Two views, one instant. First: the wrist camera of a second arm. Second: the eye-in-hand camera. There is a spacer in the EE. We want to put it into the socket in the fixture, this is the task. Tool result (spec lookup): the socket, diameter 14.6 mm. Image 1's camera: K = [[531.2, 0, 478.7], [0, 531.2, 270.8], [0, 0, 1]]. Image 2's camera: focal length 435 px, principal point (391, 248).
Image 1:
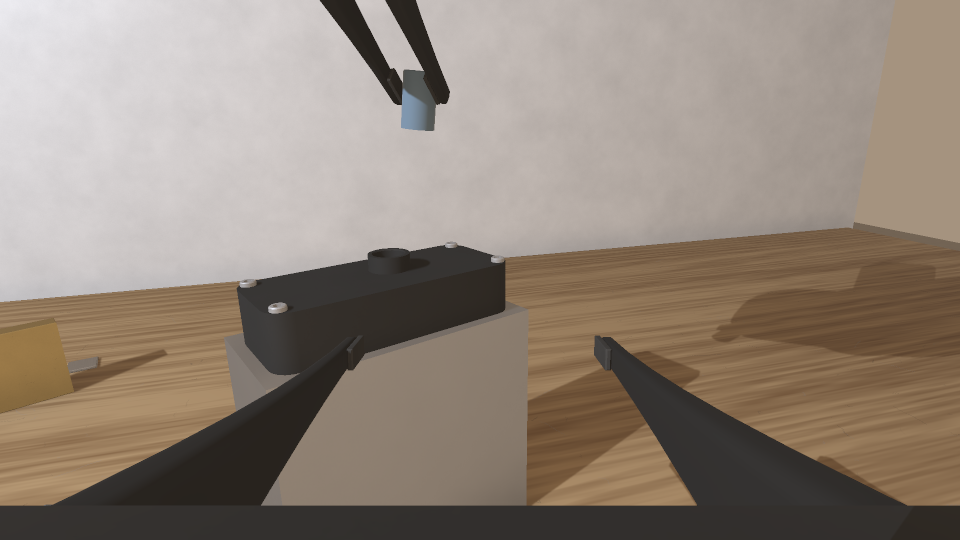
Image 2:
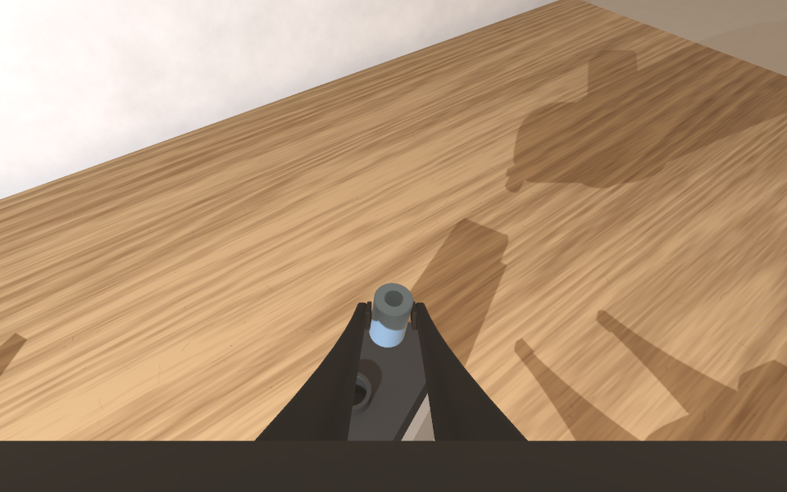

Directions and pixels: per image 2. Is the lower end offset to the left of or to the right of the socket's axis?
right
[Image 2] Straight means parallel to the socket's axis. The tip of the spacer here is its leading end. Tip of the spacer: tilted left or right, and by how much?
Left by 7°
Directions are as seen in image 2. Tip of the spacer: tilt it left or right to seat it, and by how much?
Right by 7°
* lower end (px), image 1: (417, 128)
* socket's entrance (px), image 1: (388, 253)
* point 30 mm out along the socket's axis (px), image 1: (384, 188)
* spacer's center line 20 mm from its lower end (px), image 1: (420, 78)
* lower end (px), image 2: (386, 331)
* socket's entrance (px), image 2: (351, 390)
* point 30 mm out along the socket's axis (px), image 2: (347, 362)
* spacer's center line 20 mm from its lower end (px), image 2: (392, 303)
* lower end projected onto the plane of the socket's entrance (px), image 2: (387, 388)
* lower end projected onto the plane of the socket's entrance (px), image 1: (423, 255)
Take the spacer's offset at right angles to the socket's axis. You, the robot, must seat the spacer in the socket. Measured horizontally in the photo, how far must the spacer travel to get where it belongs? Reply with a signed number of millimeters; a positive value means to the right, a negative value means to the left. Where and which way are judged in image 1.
-16 mm
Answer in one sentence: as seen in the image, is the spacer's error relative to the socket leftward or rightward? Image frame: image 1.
Its error is rightward.
